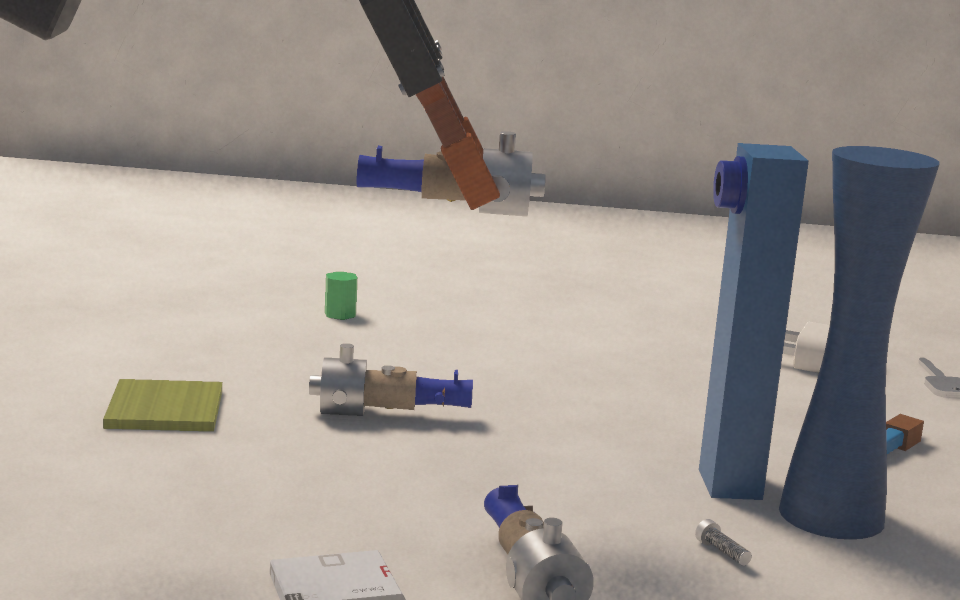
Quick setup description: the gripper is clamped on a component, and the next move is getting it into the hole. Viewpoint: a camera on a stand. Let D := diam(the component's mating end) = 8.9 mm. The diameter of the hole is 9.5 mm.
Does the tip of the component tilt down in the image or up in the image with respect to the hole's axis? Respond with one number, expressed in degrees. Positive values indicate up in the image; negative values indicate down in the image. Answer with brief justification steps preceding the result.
Tip at (544, 185)
50 mm back along its center line: (416, 175)
If it were straight, that would be at (415, 178)
The difference has a component of 2.8 px up in the image
At about 2.59 px/mm, that's 2.8 / 2.59 = 1.1 mm
Its back end leans asin(1.1 / 50) = 1° that way, so its tip points down in the image
Answer: -1
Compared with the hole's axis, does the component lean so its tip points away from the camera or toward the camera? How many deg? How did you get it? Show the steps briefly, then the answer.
If it were straight, the component would be seen about 84° from end-on
It's seen about 88° from end-on
Its back end leans 88 - 84 = 4° away from the camera, so its tip points toward the camera
Answer: 4 degrees toward
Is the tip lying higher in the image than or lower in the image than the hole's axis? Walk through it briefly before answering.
Tip at (544, 185), hole at (718, 183)
Gap along the axis ≈ 67.6 mm
Pushed straight in, it lands at (716, 195)
Its miss has a component of 11.2 px down in the image
Scale that way ≈ 2.58 px/mm
Offset = 11.2 / 2.58 = 4.3 mm
Answer: Lower
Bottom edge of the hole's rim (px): (717, 196)
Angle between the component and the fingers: 60 degrees
